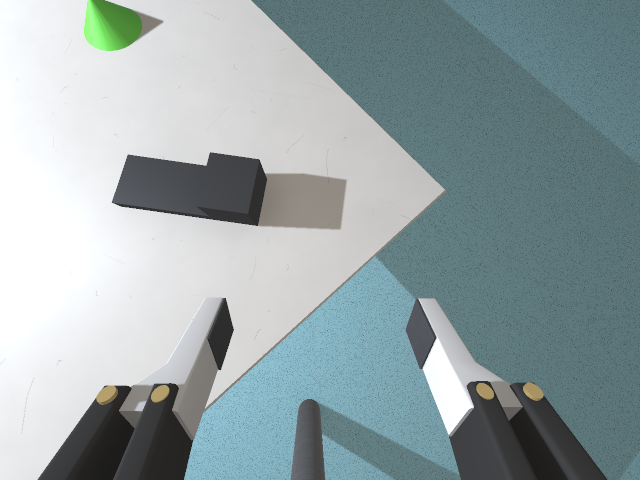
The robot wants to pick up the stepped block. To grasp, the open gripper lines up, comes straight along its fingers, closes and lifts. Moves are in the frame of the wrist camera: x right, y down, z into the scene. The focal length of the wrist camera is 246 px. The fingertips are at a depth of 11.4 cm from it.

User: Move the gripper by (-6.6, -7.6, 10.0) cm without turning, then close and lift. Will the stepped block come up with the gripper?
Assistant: Yes
